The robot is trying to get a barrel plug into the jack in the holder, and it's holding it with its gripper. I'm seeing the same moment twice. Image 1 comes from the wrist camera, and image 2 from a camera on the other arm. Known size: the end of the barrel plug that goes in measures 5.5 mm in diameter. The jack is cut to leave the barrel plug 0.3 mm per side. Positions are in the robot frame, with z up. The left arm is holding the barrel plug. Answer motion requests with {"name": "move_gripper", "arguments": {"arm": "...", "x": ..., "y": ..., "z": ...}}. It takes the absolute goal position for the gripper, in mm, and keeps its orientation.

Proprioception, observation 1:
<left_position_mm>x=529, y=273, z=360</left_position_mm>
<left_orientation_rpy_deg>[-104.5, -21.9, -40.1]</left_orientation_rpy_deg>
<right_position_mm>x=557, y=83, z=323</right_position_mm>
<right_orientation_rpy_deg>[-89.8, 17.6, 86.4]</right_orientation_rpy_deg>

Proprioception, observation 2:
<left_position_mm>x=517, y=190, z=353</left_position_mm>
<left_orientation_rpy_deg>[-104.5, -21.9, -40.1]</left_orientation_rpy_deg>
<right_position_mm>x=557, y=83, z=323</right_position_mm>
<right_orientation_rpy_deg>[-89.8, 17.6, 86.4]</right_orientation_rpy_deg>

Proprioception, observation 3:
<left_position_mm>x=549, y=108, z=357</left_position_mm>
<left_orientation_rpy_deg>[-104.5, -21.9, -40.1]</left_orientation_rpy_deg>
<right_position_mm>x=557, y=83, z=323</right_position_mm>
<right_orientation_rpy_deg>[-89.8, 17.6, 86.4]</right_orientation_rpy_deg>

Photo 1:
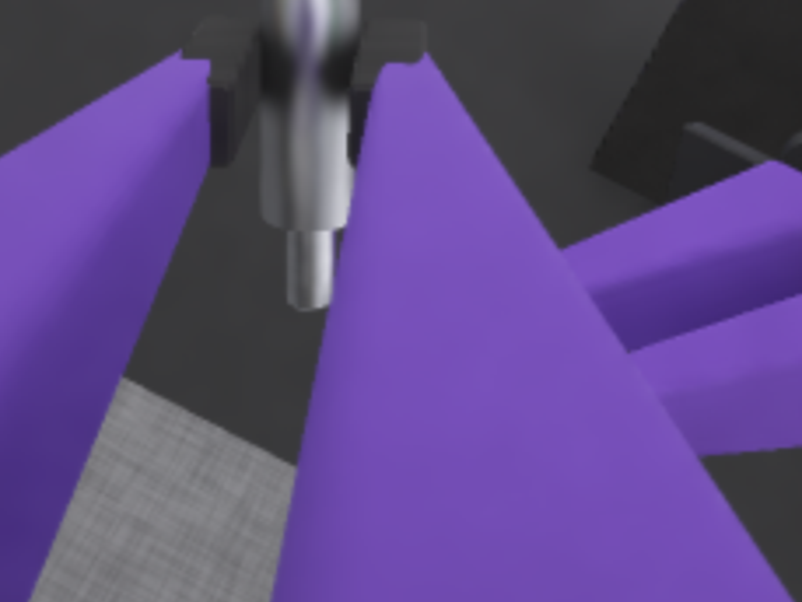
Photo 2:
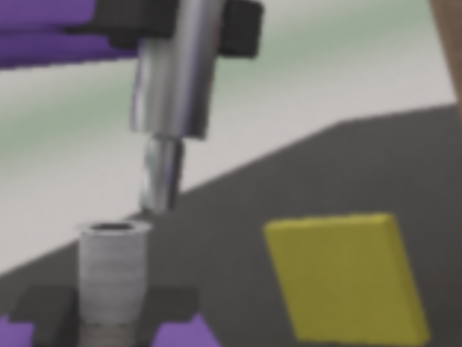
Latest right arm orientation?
[-89.8, 17.6, 86.4]
